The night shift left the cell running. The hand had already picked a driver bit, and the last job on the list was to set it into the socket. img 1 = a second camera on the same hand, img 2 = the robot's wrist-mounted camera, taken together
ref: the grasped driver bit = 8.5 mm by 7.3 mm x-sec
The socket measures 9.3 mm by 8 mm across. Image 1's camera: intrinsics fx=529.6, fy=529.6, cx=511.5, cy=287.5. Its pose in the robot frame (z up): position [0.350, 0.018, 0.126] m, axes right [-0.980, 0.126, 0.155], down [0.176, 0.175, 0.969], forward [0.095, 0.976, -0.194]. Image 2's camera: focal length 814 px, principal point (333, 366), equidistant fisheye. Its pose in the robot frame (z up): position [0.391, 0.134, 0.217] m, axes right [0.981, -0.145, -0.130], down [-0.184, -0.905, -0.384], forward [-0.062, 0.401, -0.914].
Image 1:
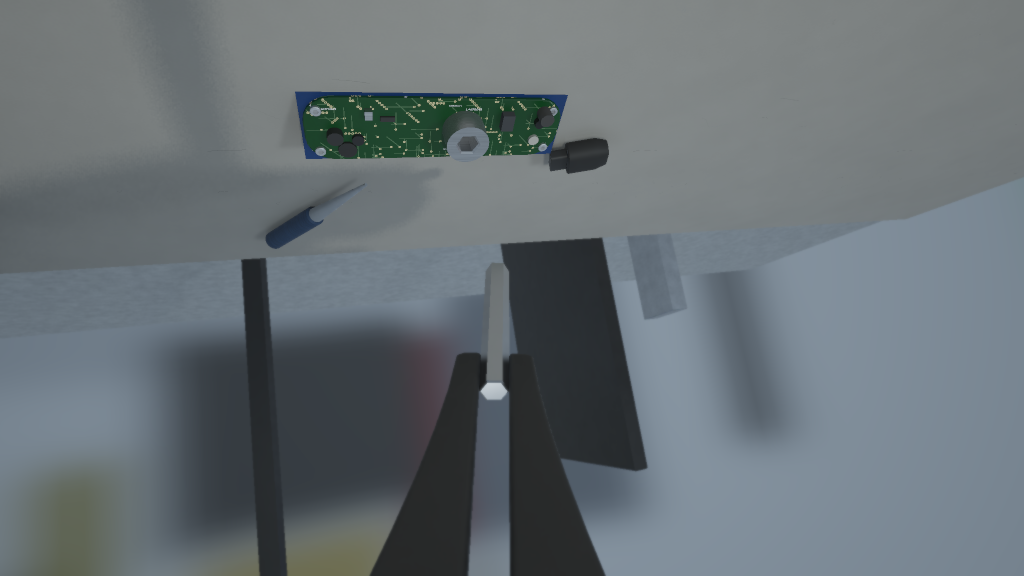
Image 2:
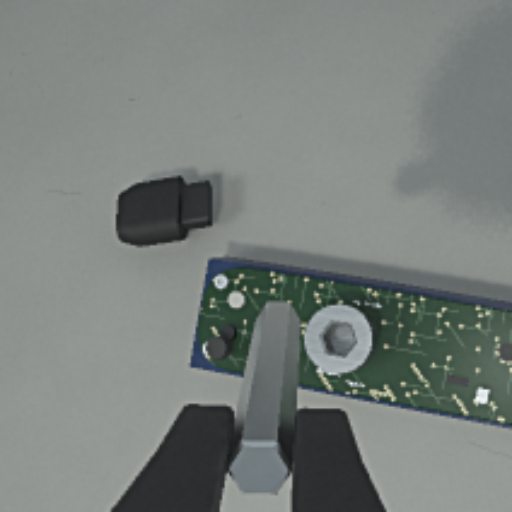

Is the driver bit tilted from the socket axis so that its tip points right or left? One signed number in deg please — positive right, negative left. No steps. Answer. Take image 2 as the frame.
-13
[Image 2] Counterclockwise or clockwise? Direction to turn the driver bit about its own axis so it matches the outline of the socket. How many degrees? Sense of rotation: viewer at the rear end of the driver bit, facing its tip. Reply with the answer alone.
6° clockwise
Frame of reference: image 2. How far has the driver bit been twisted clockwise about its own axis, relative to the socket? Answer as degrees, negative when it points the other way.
-6
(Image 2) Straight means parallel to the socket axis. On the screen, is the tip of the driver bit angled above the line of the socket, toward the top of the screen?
Yes
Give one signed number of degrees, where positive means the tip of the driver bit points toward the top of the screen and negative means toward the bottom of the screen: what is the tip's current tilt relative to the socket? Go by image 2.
21
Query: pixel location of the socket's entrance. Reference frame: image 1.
(468, 145)
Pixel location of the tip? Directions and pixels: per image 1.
(497, 270)
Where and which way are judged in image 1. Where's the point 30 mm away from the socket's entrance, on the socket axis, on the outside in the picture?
(483, 194)
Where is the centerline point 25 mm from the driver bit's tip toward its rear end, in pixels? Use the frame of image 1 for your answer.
(496, 312)
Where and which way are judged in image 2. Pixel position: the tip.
(278, 319)
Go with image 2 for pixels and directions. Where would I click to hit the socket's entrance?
(338, 338)
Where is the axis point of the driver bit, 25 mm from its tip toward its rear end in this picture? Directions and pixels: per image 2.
(272, 366)
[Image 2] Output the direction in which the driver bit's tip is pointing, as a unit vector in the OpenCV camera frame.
[-0.02, -0.36, 0.93]
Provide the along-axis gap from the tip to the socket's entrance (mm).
67
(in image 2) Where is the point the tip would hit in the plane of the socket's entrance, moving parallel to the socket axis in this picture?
(348, 334)
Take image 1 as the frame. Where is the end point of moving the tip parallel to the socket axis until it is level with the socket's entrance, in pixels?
(461, 148)
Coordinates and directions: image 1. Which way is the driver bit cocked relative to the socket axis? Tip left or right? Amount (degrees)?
9° right
